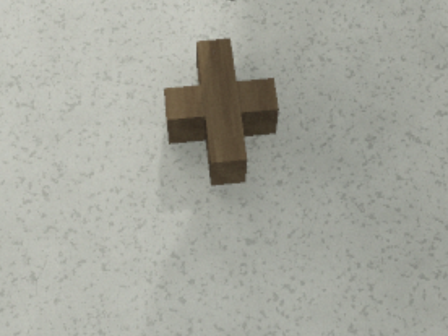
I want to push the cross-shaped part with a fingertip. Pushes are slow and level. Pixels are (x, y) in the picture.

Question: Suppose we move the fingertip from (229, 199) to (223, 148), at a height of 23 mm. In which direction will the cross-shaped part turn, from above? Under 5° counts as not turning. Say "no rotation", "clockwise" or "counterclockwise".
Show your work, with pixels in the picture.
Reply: In the picture, it goes mostly up.
The center of mass is at (220, 111). Projected to the push's height, it's at (220, 106).
The push's line passes through the center of mass.
Pushing up, through the center of mass, slides it with almost no turn.
Answer: no rotation
